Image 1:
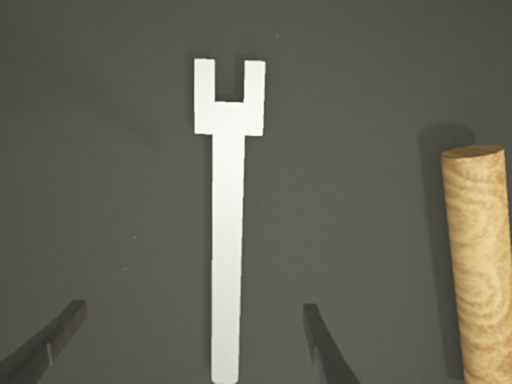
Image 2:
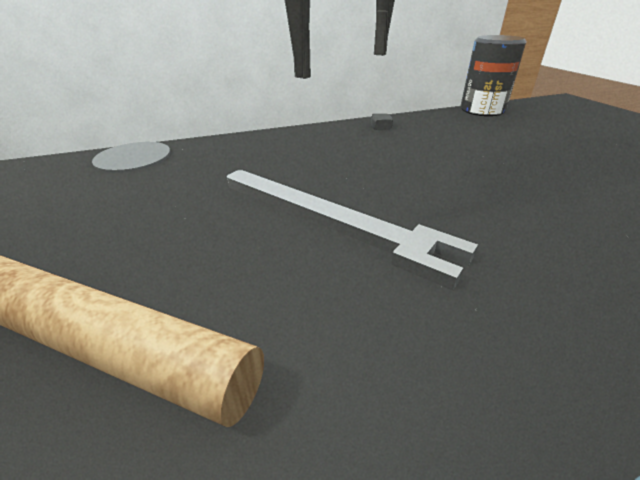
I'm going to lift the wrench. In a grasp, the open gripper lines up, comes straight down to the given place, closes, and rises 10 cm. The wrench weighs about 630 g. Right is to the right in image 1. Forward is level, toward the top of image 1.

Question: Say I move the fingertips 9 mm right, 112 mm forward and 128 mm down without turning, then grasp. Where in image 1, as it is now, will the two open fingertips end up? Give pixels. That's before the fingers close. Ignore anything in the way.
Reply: (161, 66) and (295, 70)

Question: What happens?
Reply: It swings in the fingers, since they grip too far from its center of mass.
